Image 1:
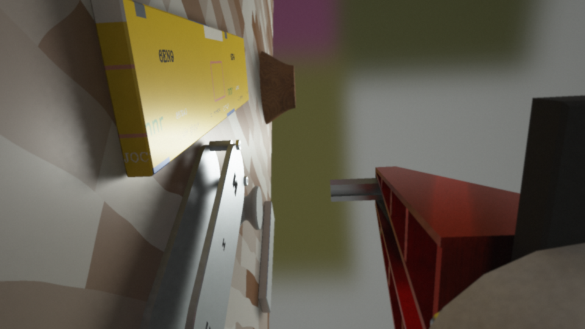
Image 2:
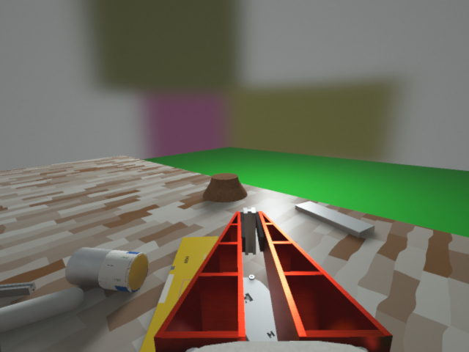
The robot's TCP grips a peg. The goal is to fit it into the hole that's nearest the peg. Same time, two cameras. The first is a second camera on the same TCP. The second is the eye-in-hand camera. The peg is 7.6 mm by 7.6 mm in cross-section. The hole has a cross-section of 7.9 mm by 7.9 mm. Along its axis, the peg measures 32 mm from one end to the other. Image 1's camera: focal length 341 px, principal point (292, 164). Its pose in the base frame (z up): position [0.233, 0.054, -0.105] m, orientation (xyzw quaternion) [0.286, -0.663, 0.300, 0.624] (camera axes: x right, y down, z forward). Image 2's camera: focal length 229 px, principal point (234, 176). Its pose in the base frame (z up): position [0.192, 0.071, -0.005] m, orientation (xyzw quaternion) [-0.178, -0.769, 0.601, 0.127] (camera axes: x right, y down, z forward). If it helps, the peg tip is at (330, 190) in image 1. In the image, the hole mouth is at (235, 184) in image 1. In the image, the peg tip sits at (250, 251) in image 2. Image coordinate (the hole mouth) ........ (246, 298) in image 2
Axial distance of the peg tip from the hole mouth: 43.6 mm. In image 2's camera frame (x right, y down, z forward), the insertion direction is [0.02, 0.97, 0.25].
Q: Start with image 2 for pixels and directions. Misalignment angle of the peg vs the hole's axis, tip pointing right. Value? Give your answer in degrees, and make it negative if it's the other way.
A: 1
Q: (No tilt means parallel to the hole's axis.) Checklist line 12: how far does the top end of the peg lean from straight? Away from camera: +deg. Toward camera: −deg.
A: -4°
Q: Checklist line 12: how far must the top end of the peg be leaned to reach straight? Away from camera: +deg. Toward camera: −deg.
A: 4°
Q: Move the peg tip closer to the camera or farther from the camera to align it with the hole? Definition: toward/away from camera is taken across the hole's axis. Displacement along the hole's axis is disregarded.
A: farther
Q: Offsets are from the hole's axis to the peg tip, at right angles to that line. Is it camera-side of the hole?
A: Yes.
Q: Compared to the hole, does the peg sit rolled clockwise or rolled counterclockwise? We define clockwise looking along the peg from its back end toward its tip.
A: clockwise
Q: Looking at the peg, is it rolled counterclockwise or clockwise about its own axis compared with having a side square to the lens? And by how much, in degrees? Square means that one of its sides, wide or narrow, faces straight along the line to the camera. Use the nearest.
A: Hard to tell from this view: probably between 19° clockwise and 12° counterclockwise. A closer look or another angle would help.
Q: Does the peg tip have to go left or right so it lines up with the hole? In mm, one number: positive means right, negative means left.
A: -3.2
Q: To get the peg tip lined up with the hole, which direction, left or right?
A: left
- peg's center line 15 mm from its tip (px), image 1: (364, 189)
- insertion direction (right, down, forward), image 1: [-1.00, 0.04, 0.04]
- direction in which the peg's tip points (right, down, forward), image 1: [-0.99, 0.05, 0.11]
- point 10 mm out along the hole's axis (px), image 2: (245, 287)
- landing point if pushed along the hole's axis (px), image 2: (250, 303)
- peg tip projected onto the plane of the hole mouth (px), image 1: (233, 194)
